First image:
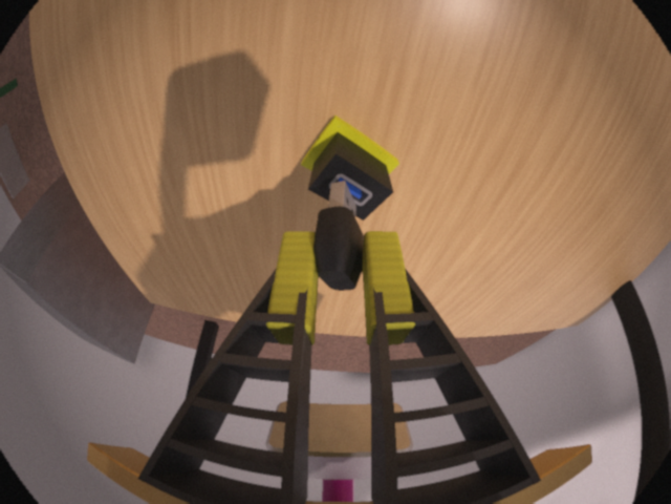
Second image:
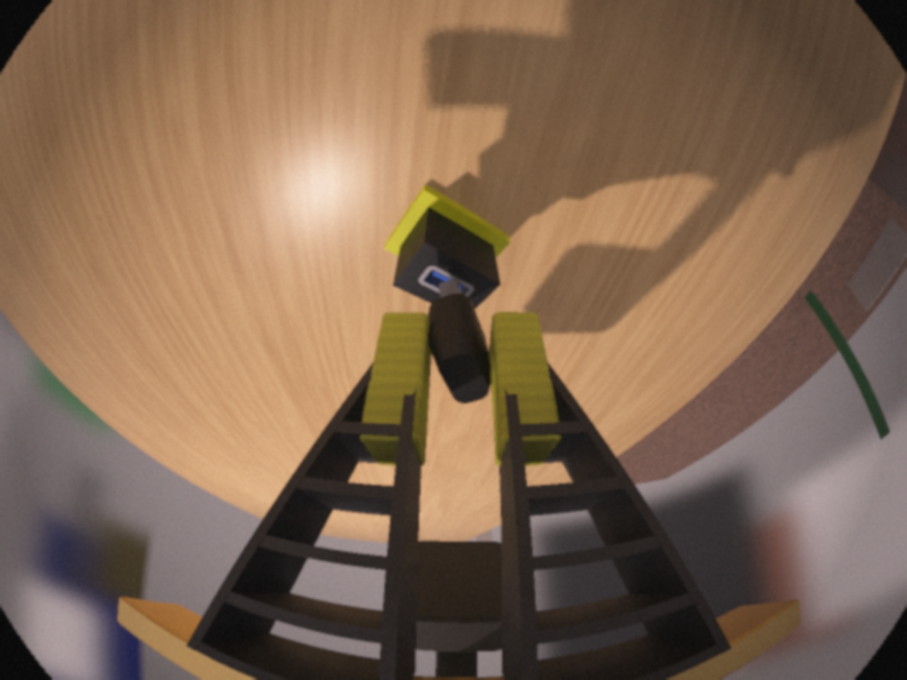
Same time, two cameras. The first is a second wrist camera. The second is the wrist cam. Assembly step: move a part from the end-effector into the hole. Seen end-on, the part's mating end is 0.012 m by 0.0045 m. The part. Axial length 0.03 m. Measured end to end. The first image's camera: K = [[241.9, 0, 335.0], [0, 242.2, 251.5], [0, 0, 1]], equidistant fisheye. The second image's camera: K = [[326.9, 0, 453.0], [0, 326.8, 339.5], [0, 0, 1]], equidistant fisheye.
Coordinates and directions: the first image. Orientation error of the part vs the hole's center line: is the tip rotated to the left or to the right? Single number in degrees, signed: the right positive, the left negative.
3
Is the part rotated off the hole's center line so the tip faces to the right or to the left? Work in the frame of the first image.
Right
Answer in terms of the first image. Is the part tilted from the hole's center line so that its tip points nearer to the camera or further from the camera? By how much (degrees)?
Nearer, 12°
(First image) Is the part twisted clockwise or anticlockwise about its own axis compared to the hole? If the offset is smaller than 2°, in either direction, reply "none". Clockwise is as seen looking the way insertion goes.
Clockwise
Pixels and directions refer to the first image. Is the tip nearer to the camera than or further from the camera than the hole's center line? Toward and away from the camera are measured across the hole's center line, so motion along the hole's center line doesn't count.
Nearer
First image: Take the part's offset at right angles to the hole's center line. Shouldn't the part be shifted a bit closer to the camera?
No
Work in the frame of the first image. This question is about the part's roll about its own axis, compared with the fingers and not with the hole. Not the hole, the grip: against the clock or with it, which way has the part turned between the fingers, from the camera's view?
against
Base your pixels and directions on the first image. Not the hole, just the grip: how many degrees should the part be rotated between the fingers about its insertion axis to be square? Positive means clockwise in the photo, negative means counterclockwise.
19°
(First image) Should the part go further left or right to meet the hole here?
right
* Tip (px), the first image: (344, 194)
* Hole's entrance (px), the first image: (351, 190)
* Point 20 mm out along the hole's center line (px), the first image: (352, 232)
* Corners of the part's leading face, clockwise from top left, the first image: (331, 183), (345, 180), (356, 205), (343, 207)
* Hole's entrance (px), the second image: (446, 284)
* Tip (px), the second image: (455, 299)
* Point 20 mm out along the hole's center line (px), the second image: (446, 342)
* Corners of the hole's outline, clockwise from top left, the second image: (431, 268), (470, 288), (460, 299), (422, 280)
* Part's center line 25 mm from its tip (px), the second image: (462, 364)
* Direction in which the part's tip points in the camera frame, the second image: [-0.05, -0.62, 0.78]
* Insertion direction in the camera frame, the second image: [-0.01, -0.77, 0.64]
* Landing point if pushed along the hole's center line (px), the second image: (455, 288)
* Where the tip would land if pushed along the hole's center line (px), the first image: (344, 187)
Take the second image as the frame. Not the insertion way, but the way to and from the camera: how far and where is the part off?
1.3 mm too far from the camera
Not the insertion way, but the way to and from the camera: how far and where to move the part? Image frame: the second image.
1.3 mm closer to the camera
